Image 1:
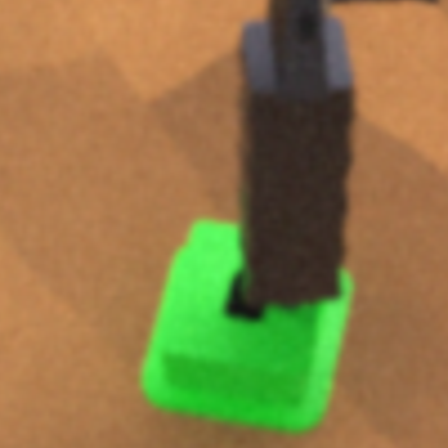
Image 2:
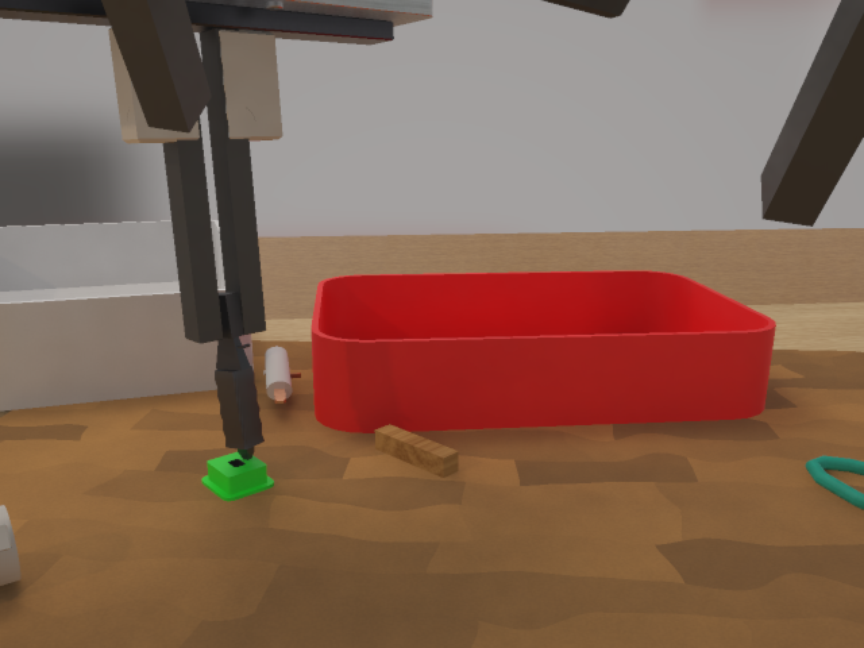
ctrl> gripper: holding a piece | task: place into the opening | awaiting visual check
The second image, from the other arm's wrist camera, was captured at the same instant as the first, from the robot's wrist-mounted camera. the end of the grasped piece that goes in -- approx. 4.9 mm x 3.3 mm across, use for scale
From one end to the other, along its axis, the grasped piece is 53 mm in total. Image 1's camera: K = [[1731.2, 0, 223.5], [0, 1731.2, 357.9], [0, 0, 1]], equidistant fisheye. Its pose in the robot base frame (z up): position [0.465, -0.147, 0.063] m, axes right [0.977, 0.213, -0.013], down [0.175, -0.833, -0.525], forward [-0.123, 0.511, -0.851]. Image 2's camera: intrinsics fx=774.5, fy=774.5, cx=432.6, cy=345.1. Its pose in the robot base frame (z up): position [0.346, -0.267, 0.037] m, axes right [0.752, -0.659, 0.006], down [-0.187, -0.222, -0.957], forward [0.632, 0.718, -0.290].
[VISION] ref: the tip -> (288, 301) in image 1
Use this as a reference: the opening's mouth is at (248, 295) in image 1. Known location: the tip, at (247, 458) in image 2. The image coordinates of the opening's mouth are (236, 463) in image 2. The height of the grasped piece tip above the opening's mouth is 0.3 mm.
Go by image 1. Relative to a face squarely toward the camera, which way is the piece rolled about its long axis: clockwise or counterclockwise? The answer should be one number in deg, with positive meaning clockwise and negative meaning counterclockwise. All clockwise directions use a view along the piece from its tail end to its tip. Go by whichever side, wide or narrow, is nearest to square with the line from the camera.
-7

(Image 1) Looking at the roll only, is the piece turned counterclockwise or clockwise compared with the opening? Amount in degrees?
17° counterclockwise

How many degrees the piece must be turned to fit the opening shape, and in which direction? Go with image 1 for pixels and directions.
17° clockwise

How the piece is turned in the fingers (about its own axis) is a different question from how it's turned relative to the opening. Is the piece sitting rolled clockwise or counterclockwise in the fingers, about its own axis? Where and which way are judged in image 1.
counterclockwise

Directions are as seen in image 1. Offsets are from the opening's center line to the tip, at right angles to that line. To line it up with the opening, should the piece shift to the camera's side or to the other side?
the other side

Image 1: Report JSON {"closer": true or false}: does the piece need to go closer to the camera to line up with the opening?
{"closer": false}

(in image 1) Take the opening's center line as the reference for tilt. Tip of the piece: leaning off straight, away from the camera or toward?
Toward
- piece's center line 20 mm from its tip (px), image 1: (294, 141)
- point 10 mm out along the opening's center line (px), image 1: (247, 231)
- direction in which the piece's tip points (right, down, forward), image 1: [0.00, 0.64, 0.77]
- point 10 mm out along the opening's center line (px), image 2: (234, 433)
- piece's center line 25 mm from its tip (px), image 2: (235, 382)
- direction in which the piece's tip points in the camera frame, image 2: [0.10, 0.97, 0.20]
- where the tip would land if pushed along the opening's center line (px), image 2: (247, 459)
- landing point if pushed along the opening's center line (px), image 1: (288, 303)
